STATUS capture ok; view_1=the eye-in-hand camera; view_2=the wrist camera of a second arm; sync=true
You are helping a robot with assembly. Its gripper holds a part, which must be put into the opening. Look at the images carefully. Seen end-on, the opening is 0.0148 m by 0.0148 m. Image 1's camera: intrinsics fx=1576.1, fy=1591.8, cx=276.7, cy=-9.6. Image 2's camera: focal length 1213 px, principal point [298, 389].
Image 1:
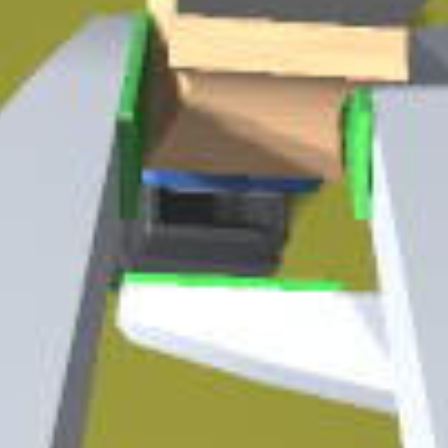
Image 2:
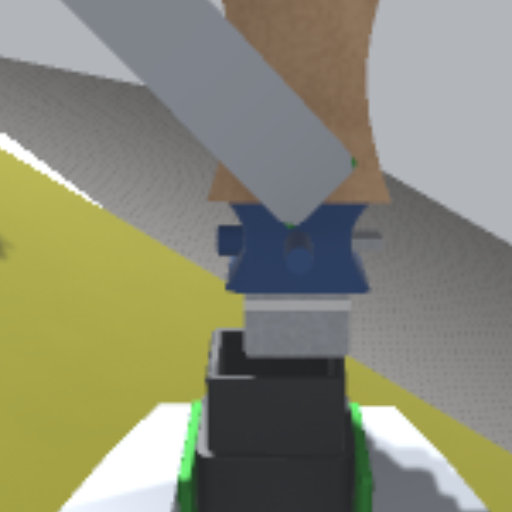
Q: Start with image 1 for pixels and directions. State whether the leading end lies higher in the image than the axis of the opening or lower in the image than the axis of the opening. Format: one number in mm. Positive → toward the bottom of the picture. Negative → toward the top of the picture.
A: -2.7

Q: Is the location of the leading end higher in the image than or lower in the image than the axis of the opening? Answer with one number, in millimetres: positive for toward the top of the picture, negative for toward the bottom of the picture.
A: 2.7

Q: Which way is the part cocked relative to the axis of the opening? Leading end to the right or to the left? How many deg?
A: 6° right

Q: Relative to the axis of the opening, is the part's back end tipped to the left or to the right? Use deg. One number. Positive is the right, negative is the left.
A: -6
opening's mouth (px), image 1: [221, 167]
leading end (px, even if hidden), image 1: [223, 142]
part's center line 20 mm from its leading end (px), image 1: [245, 82]
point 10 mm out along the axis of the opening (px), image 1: [239, 140]
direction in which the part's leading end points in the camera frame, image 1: [-0.15, 0.42, 0.90]
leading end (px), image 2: [296, 342]
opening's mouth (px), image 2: [276, 352]
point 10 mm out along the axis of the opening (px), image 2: [276, 281]
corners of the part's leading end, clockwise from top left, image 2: [249, 328], [341, 329], [346, 356], [247, 356]
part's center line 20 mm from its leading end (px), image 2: [297, 192]
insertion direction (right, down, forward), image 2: [-0.01, 0.91, 0.42]
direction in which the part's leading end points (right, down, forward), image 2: [-0.01, 0.95, 0.33]
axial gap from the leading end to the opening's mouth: 1.5 mm
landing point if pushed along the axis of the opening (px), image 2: [296, 352]
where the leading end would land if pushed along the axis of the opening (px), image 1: [220, 146]
